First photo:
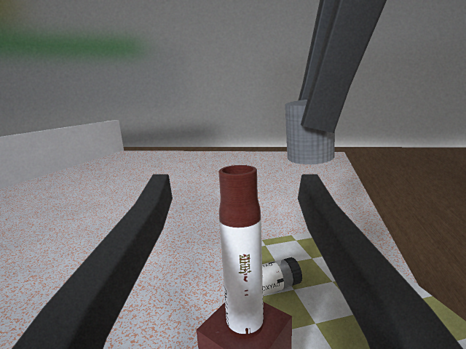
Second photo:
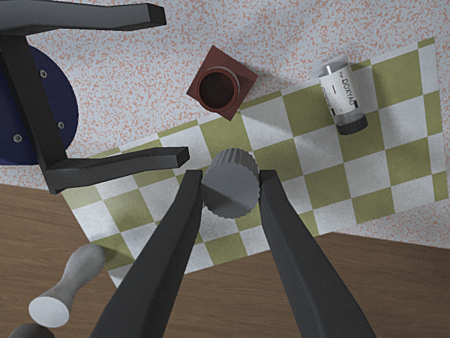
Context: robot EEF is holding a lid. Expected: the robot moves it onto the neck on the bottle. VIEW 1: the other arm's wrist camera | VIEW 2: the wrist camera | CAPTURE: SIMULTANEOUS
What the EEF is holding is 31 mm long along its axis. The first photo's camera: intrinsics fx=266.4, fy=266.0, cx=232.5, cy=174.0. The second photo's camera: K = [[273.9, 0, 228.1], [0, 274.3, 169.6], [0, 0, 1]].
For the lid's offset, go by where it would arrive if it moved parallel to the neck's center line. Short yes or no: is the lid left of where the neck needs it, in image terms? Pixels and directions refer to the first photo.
No
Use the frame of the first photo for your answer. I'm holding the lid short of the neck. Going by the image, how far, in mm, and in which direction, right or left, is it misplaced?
41.1 mm, right
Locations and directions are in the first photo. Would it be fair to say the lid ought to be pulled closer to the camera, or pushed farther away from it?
pulled
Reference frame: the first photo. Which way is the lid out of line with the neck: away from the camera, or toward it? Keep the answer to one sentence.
It is out of line away from the camera.
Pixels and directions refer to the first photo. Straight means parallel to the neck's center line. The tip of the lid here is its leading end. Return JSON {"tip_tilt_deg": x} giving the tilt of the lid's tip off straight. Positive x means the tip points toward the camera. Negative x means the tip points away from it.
{"tip_tilt_deg": -4.6}
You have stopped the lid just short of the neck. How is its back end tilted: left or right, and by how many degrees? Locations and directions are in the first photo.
Left, 2.9°
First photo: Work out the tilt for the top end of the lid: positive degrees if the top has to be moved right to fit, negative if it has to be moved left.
+2.9°
